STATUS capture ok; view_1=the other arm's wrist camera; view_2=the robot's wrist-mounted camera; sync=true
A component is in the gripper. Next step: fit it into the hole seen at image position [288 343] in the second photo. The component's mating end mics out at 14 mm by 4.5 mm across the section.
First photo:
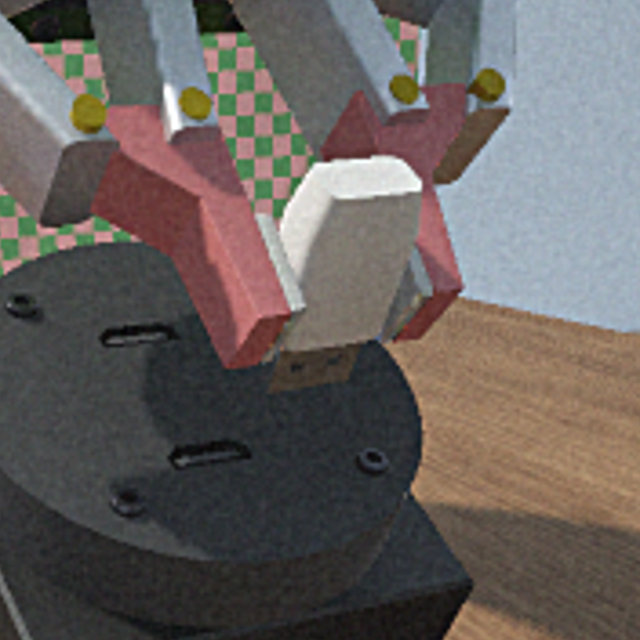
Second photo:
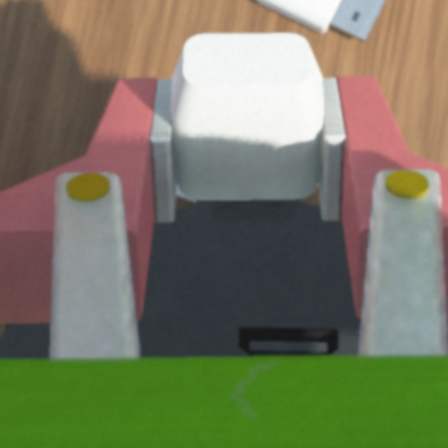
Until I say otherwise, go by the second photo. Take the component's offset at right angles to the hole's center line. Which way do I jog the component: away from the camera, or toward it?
toward

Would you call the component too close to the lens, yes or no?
No

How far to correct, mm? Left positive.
-6.1 mm

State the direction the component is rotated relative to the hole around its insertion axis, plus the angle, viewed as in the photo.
counterclockwise, 2°
